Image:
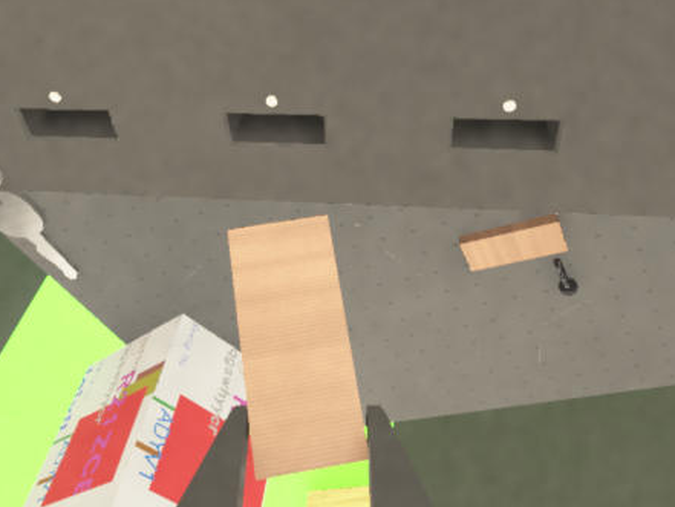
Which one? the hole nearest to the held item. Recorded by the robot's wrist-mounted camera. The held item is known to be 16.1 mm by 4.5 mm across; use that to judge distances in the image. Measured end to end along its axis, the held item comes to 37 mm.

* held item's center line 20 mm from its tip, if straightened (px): x=252, y=326
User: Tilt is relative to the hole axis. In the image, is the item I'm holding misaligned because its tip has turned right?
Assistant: No
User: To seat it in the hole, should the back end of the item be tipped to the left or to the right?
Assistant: left
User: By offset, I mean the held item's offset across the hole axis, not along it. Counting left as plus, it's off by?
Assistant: -5 mm
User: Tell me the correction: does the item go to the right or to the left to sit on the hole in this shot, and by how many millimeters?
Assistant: To the left, 5 millimeters
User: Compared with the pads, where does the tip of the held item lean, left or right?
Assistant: left
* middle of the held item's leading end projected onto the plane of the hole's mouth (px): x=298, y=146
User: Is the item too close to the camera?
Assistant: No.
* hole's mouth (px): x=276, y=130
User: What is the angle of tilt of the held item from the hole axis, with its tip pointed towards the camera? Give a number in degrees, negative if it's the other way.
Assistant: 24
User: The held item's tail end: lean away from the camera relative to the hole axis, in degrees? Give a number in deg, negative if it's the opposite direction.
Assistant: 24
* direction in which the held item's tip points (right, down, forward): [-0.16, -0.92, 0.35]
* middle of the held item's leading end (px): x=278, y=225
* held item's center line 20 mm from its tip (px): x=296, y=349
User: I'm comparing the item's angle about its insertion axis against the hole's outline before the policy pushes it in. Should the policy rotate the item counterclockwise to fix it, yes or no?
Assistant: Yes.
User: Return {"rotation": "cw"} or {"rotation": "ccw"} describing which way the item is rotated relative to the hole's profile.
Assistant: {"rotation": "cw"}
